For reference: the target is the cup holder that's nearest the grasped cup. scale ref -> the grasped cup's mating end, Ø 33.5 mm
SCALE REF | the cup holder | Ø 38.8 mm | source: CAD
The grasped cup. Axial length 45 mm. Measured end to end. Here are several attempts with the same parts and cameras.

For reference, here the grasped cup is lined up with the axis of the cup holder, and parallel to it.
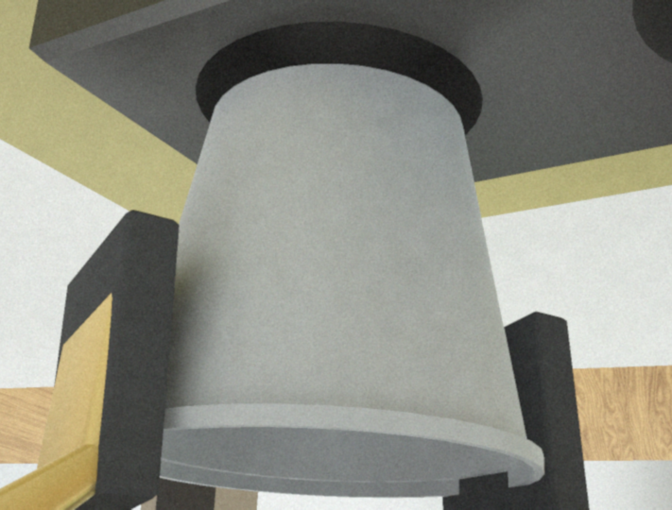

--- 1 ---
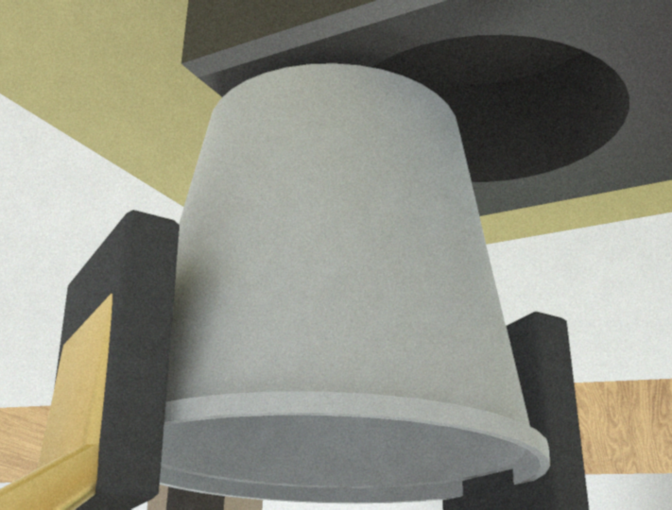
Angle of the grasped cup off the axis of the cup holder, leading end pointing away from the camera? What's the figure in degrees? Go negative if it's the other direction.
+1
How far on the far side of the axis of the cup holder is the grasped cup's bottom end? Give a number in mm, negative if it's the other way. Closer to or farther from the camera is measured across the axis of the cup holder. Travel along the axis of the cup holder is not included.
-2
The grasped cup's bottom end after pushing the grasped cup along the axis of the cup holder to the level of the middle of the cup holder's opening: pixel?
(334, 113)
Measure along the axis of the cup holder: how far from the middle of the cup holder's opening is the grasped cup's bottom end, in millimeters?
4 mm

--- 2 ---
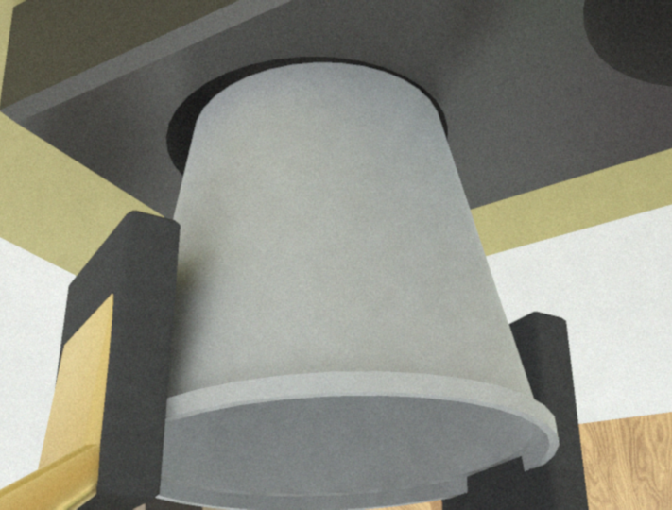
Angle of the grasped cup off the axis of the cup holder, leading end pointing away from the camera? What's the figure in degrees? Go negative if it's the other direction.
0
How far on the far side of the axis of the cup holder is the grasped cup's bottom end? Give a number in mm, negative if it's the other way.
-2
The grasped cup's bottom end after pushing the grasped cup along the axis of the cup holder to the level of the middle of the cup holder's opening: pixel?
(317, 137)
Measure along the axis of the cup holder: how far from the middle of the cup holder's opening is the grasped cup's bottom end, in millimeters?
0 mm

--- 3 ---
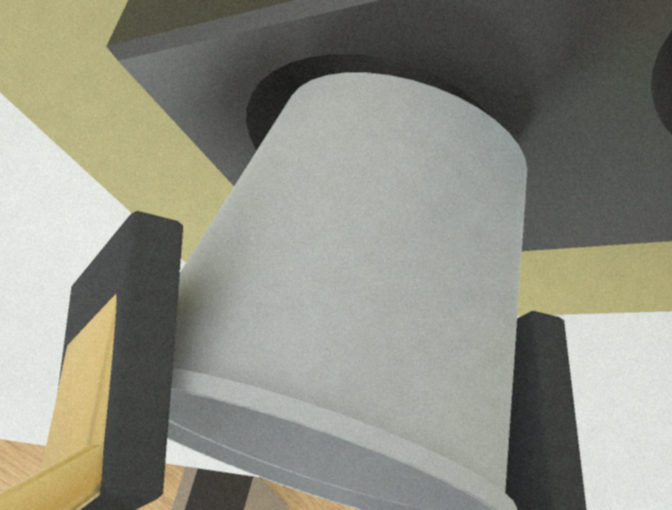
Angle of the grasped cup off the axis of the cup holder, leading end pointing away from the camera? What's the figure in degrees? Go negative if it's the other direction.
-8
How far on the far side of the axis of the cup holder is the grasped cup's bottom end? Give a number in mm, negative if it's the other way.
-8
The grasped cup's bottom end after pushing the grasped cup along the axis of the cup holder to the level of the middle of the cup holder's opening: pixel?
(411, 120)
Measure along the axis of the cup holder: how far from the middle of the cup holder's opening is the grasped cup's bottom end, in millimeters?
5 mm

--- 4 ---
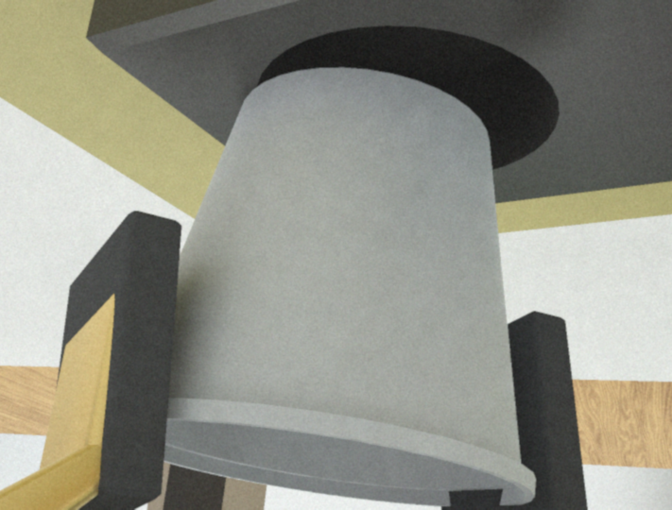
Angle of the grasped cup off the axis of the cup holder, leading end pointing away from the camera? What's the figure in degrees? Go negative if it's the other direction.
0
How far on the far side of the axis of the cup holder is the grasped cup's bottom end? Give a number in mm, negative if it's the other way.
+6
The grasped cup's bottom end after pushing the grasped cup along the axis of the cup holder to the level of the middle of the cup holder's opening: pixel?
(364, 130)
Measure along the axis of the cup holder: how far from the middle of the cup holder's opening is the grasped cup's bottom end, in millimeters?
1 mm

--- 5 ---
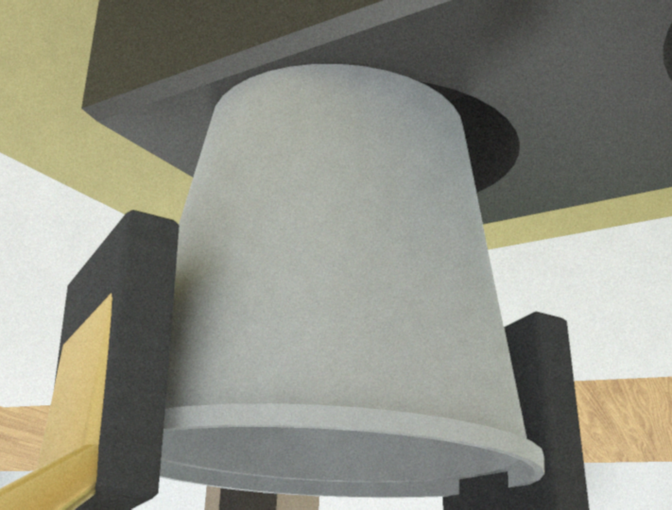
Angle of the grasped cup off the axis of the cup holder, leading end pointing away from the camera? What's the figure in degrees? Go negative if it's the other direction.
0
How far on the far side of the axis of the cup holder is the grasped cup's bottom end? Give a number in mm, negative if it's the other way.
-6
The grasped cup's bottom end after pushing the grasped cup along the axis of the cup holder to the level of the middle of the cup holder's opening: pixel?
(337, 131)
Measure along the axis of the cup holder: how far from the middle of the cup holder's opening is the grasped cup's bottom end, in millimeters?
0 mm
